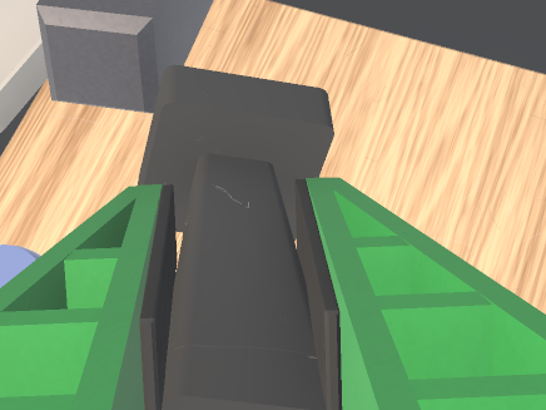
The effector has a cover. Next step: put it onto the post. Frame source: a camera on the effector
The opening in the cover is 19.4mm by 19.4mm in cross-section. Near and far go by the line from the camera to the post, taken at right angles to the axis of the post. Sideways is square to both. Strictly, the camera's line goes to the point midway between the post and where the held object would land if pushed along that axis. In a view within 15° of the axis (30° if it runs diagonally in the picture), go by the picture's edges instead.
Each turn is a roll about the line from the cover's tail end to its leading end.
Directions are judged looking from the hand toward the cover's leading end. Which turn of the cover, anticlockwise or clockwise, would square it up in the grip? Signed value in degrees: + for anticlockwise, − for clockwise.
+14
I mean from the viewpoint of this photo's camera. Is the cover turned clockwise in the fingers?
yes
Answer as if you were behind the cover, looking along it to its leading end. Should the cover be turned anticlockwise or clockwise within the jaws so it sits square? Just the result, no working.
anticlockwise
